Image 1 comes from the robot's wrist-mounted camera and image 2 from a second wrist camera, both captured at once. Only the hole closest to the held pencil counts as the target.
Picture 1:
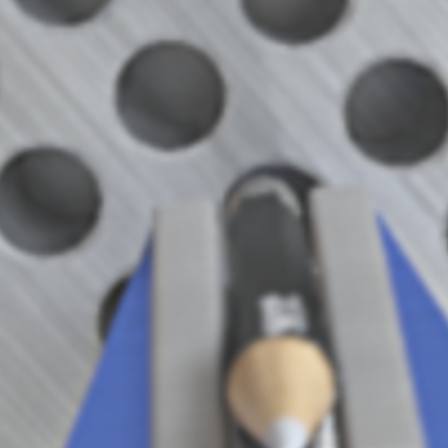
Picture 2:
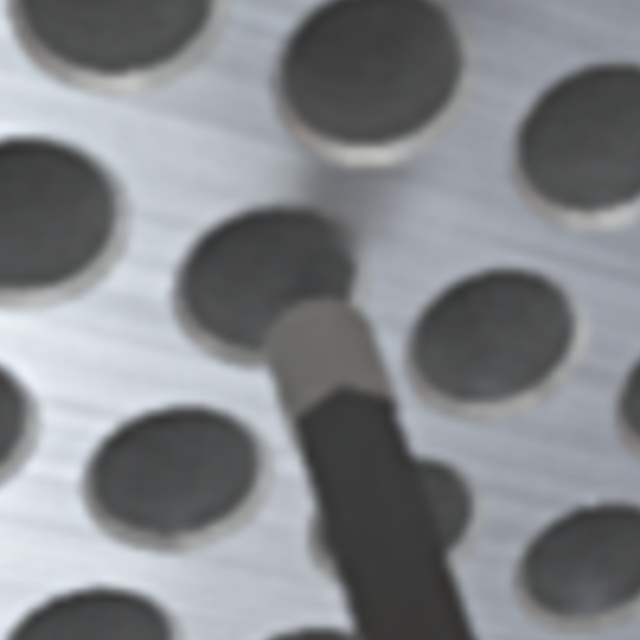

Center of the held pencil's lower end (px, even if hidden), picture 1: [262, 212]
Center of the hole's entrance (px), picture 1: [276, 219]
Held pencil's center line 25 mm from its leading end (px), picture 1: [265, 242]
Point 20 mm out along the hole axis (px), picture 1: [280, 242]
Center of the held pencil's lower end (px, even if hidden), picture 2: [316, 337]
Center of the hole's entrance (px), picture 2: [272, 287]
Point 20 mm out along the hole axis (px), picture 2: [322, 447]
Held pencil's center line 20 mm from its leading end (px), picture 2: [370, 502]
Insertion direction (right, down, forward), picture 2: [-0.29, -0.68, 0.68]
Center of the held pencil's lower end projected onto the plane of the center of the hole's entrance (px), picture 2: [302, 292]
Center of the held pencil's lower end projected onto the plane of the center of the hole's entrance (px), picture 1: [261, 205]
